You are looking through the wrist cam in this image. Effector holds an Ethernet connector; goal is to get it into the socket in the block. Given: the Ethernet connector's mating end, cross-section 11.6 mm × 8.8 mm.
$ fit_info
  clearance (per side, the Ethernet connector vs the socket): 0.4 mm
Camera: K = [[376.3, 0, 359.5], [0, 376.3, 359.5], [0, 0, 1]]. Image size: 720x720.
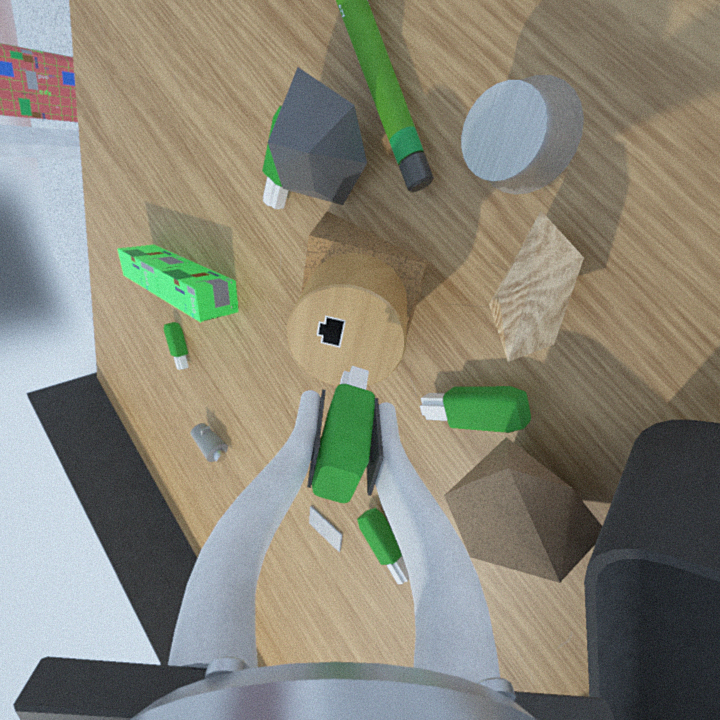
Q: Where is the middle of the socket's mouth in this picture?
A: [333, 331]
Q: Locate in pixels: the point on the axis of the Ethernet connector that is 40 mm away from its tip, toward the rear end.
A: [340, 459]
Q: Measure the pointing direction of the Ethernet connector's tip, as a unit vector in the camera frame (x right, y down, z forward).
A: [0.11, -0.55, 0.83]
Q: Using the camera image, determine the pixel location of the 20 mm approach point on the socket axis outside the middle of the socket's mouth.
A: [323, 359]
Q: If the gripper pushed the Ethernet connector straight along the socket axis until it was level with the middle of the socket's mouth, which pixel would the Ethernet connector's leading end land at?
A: [360, 355]
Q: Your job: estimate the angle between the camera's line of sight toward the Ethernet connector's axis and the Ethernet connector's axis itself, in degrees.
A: 37°
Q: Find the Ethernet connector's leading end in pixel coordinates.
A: [356, 379]
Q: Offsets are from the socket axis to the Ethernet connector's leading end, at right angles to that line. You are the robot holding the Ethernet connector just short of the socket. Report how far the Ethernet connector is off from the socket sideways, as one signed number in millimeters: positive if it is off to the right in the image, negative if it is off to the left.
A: +13.6 mm
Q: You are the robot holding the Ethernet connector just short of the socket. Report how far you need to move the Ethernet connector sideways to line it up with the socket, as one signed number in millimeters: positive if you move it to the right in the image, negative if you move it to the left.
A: -13.6 mm
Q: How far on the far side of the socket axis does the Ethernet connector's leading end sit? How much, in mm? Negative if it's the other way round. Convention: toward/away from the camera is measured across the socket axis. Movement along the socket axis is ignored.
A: 7.8
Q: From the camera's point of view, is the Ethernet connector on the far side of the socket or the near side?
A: The far side
